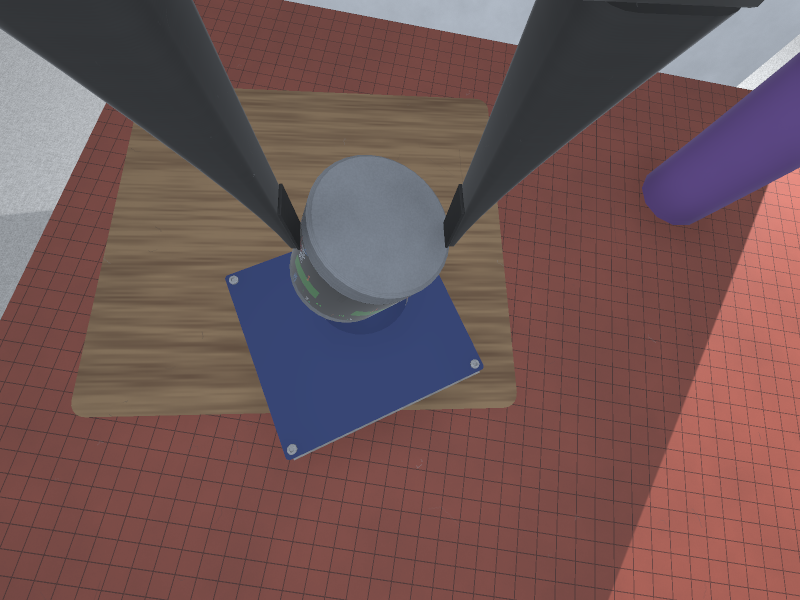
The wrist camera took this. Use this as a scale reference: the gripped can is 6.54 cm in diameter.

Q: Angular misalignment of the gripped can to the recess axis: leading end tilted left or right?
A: Left
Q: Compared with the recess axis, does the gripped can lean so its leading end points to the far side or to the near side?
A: Far side
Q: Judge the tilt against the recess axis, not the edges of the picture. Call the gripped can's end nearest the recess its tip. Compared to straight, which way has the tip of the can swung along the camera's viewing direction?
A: Away from the camera
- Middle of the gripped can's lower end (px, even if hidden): (344, 271)
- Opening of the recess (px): (361, 287)
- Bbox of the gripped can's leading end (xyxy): [293, 225, 390, 319]
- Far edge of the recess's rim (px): (352, 244)
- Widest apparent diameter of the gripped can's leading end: 100 px
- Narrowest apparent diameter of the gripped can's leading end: 91 px
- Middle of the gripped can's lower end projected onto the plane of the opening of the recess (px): (348, 286)
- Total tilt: 19 deg
